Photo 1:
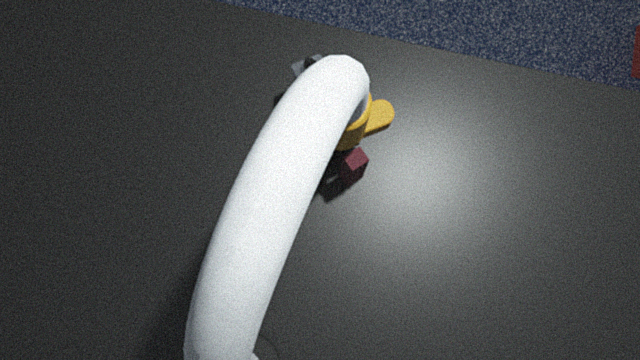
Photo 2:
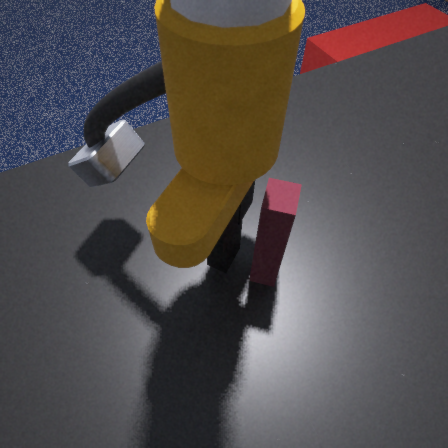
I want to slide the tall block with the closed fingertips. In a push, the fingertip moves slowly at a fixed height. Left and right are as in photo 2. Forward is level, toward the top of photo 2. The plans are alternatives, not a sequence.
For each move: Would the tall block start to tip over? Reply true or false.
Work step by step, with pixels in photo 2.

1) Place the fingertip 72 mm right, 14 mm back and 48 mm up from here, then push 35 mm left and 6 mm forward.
Center of mass: (271, 239)
Path: (329, 241) to (277, 233)
The push is 56 mm up, and the edge of the base is 10 mm past the center of mass.
Tipping takes table friction over about 0.2, and most tables have more.
Answer: true

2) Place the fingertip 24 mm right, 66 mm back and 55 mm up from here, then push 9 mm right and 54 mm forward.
Center of mass: (271, 239)
Path: (265, 308) to (273, 231)
The push is 63 mm up, and the edge of the base is 12 mm past the center of mass.
Tipping takes table friction over about 0.2, and most tables have more.
Answer: true
